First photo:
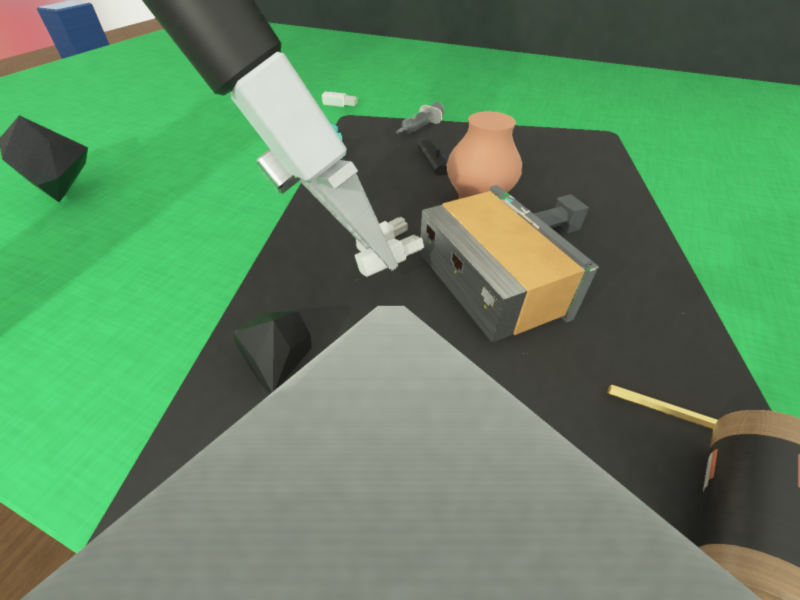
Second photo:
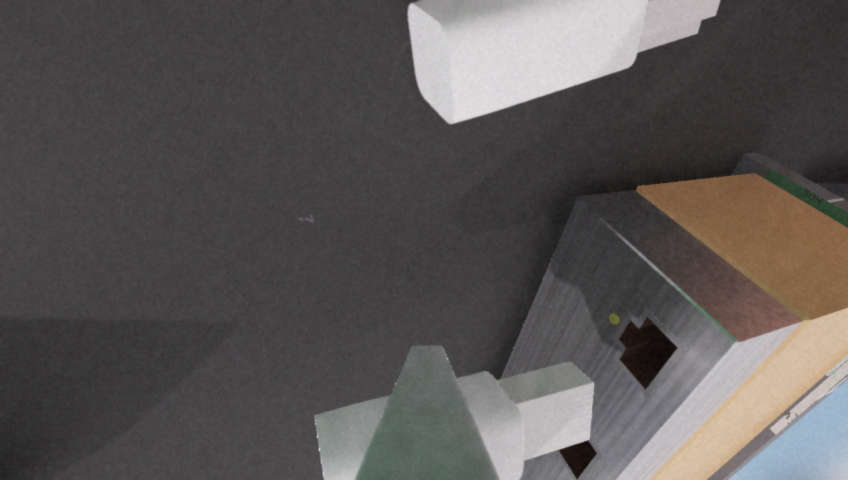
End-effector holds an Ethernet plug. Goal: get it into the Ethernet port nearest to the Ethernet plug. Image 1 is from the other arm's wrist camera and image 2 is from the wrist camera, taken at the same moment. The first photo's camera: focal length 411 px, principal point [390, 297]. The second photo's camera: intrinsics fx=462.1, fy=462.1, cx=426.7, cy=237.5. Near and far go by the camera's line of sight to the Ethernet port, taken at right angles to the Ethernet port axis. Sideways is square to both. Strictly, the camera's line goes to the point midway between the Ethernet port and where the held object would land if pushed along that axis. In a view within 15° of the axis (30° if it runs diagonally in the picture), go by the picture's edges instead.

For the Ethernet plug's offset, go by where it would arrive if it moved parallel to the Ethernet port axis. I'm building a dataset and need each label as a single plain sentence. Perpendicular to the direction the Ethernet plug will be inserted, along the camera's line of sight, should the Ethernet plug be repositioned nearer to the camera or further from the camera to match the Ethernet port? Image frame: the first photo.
It should be repositioned further from the camera.
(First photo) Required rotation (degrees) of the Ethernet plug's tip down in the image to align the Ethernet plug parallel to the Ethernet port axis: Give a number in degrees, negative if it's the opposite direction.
+6
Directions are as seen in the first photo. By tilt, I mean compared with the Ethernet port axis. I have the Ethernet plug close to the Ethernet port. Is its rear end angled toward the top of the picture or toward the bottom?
Bottom
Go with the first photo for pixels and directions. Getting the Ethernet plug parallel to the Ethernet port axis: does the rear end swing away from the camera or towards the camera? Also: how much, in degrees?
1° away
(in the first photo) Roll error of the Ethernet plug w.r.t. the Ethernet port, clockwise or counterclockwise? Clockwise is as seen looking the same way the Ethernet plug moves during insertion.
counterclockwise
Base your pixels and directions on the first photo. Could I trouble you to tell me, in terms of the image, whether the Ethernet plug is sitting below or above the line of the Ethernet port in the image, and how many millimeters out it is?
Below, 3 mm
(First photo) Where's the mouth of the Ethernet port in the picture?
[431, 232]
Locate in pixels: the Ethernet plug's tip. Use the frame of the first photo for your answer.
[418, 240]
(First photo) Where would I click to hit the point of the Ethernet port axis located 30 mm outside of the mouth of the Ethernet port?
[392, 243]
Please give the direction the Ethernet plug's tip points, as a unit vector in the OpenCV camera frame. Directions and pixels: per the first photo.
[0.87, -0.40, 0.29]
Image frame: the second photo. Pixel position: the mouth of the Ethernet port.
[646, 353]
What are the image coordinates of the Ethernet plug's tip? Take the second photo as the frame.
[580, 399]
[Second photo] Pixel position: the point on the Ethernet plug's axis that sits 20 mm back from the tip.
[476, 429]
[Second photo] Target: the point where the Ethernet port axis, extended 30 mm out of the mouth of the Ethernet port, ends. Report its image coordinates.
[505, 397]
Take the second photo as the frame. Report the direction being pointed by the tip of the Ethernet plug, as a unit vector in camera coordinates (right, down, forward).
[0.95, -0.14, 0.29]
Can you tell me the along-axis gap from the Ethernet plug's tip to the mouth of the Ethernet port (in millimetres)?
13
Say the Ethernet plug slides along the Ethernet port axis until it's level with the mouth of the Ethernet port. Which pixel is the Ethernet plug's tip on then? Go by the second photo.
[635, 380]
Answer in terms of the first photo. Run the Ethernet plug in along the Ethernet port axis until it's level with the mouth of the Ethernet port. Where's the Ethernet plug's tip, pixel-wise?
[435, 236]
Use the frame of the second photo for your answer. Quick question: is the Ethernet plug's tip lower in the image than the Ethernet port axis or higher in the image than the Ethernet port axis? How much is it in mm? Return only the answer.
4 mm lower
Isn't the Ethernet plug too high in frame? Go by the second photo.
No
